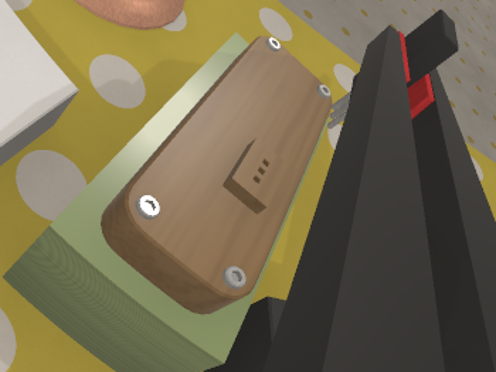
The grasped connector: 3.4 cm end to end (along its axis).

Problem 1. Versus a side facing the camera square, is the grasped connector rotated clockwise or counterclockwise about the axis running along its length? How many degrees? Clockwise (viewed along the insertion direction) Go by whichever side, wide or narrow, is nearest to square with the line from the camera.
24° counterclockwise
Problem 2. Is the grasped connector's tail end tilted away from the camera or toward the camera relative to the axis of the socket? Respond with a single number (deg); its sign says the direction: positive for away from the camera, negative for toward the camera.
1
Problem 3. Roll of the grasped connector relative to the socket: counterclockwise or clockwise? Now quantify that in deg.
7° counterclockwise
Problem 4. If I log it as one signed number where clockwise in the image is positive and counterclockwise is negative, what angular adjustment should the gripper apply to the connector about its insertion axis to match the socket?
7°
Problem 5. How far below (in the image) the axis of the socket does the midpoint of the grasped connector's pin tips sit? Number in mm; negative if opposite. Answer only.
0.2
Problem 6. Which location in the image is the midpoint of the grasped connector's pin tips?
(331, 116)
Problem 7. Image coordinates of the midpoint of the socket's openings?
(261, 170)
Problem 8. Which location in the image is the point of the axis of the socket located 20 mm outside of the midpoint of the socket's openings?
(314, 129)
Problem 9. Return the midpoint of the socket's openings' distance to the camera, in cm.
13.6 cm
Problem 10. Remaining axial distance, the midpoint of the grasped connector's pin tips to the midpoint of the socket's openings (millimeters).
25.5 mm
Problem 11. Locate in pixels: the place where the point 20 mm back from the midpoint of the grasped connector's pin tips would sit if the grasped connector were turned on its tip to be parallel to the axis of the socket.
(395, 63)
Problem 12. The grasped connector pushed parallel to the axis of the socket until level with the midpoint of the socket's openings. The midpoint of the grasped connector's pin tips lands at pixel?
(262, 171)
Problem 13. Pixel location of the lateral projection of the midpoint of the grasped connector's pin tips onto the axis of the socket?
(330, 116)
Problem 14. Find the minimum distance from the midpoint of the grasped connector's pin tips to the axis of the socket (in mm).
0.2
